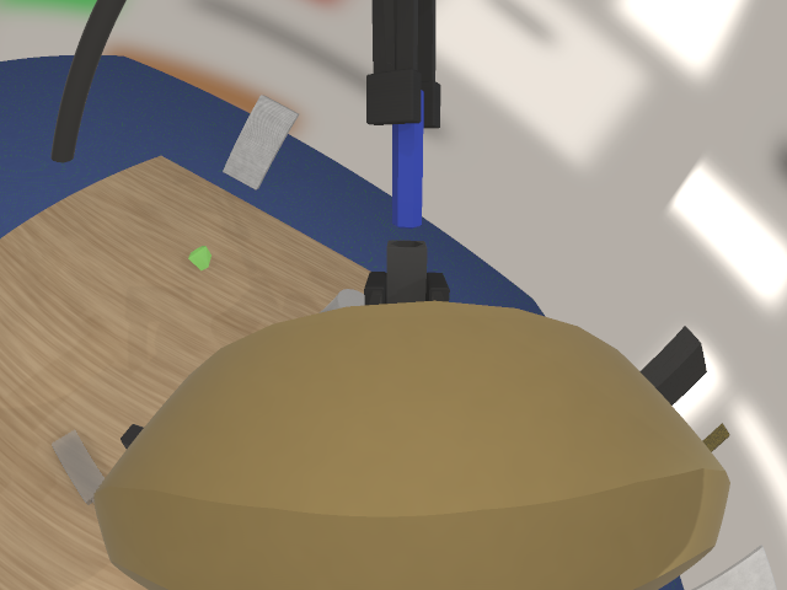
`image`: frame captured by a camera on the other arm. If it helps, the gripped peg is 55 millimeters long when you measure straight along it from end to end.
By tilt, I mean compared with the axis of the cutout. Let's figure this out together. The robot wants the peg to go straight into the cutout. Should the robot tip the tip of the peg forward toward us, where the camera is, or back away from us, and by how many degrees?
Forward toward us, 4 degrees.

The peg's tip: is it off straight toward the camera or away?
Away, by 4°.

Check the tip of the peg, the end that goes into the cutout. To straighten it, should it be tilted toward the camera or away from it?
Toward the camera
